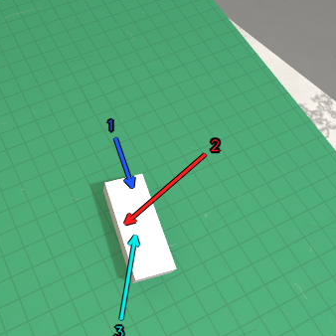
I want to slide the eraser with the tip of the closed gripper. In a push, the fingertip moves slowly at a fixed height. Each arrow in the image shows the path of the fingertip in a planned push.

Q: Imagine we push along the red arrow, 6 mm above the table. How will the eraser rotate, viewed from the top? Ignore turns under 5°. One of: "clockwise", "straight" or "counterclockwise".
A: counterclockwise
